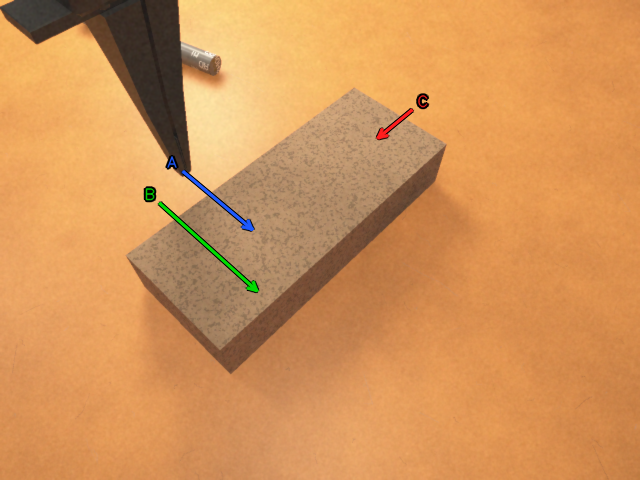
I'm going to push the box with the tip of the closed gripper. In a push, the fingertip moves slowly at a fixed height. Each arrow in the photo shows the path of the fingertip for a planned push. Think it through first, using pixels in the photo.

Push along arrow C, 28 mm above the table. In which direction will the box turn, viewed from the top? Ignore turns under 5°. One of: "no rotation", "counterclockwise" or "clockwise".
Center of mass: [299, 213]
Path: [411, 110] to [378, 137]
The line of the push goes through the center of mass.
That leaves almost no lever to turn it.
Answer: no rotation
